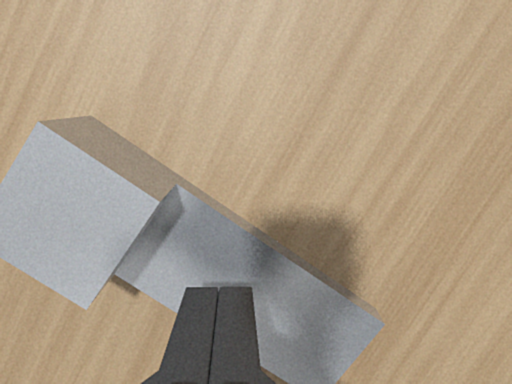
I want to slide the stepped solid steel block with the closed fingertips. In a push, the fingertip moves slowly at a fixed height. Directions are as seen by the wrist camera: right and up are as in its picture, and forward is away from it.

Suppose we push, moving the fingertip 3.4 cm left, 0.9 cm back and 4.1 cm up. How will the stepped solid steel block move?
It slides, and turns counterclockwise by about 5° (seen from above).
